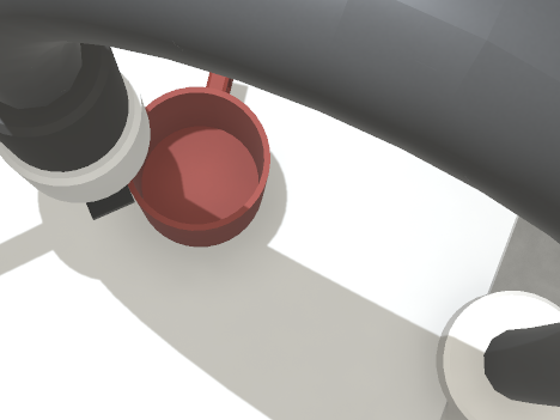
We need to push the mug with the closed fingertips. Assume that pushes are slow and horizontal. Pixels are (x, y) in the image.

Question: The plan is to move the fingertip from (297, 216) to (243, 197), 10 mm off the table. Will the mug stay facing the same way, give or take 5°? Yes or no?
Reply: Yes
